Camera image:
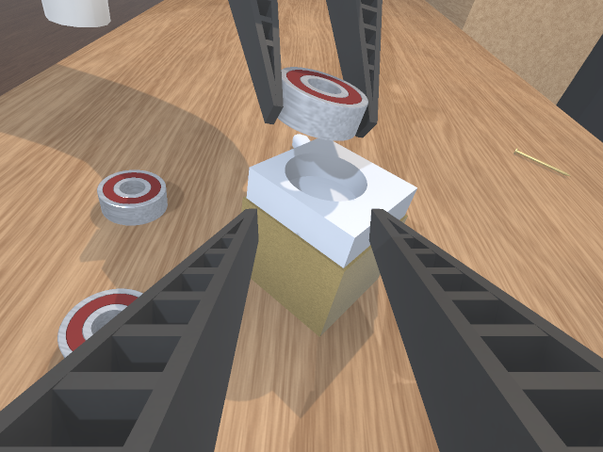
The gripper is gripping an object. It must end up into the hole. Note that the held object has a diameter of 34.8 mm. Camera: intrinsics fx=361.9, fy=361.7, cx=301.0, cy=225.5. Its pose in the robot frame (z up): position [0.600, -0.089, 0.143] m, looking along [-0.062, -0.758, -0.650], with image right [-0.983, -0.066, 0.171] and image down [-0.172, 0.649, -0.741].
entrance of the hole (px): [326, 175]
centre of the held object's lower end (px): [314, 117]
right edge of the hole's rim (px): [367, 184]
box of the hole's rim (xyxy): [285, 153, 367, 201]
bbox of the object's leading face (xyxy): [271, 97, 355, 140]
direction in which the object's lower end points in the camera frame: [-0.28, 0.74, 0.61]
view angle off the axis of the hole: 58°
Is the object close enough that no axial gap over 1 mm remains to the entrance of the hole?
no
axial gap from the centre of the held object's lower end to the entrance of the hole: 21.9 mm
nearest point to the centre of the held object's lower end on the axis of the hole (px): [338, 127]
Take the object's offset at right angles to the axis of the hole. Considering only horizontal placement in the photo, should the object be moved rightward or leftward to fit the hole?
It should be moved rightward.
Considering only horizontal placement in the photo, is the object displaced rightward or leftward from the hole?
It's displaced leftward.
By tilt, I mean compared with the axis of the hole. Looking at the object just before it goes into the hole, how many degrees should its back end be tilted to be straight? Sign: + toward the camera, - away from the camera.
+3°
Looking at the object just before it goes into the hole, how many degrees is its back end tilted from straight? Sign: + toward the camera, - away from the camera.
-3°
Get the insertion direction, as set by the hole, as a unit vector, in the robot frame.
[0.00, 0.00, -1.00]
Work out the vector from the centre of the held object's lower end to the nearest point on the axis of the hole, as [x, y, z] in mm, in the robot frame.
[-9.7, 4.6, 0.0]
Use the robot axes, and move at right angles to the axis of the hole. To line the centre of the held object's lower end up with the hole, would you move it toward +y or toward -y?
+y
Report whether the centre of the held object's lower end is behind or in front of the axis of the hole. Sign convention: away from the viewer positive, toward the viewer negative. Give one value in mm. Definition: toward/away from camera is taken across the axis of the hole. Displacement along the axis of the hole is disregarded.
3.7
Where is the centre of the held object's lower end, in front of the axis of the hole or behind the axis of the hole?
behind
